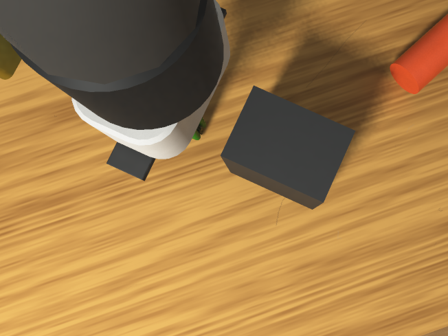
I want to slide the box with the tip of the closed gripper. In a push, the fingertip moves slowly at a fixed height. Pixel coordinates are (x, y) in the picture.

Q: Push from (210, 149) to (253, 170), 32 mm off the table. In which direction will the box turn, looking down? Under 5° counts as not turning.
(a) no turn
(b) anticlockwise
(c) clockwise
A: b
